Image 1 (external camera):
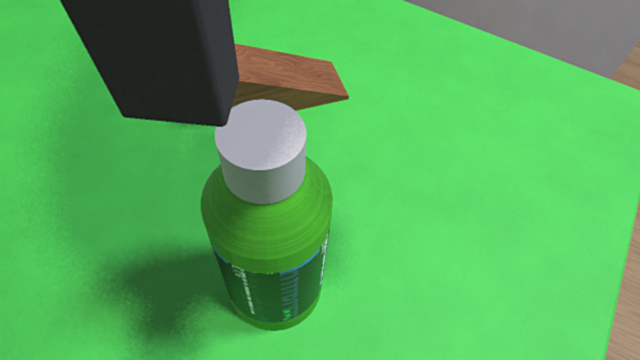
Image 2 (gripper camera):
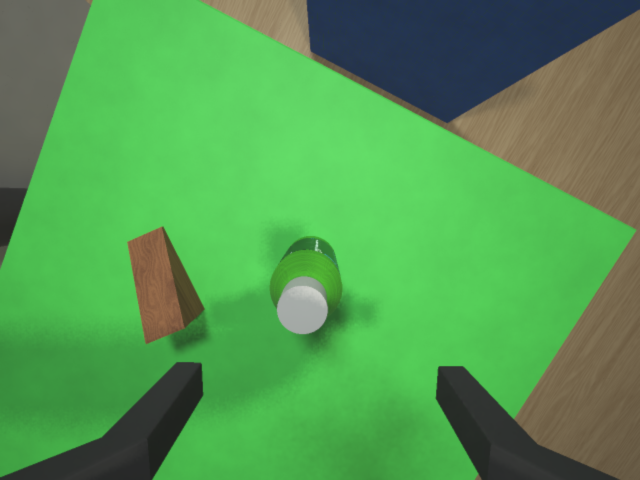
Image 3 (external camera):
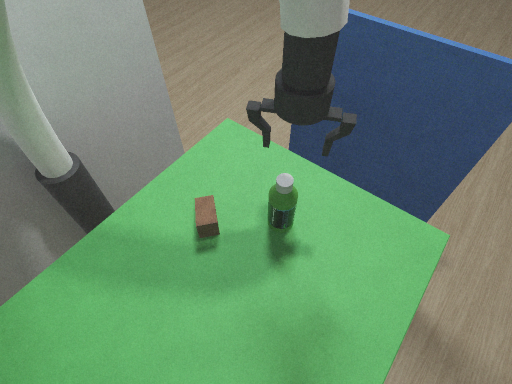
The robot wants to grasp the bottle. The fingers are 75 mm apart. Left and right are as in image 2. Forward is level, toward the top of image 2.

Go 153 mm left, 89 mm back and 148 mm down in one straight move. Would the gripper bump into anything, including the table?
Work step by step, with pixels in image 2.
Path of the gripper's tip: [319, 381] to [142, 371]
Height above the table: 198 mm to 51 mm
Nothing is in the way.
Answer: No.
